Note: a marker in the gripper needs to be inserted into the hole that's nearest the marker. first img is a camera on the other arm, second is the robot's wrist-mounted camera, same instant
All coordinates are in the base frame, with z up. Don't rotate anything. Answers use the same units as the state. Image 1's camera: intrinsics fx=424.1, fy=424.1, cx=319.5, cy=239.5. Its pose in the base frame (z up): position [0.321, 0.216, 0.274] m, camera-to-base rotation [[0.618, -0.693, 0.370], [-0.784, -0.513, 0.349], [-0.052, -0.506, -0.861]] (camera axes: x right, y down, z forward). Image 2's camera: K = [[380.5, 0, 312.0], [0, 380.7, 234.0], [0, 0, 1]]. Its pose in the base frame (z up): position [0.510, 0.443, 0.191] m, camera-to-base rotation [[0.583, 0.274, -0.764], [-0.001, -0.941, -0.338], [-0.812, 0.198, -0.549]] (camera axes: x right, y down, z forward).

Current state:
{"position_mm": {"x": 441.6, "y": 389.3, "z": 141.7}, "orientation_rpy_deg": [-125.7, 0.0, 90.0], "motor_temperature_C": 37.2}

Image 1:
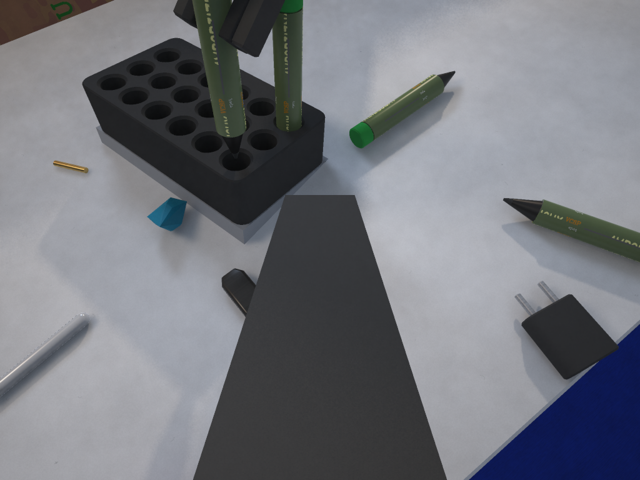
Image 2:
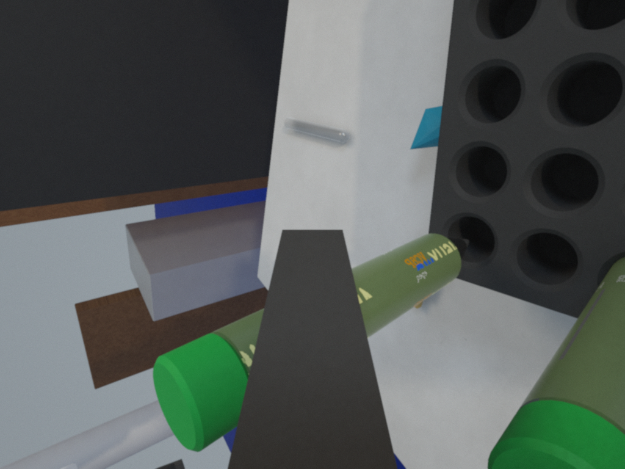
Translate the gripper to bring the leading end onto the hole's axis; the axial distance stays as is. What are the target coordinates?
{"x": 441.6, "y": 389.3, "z": 141.7}
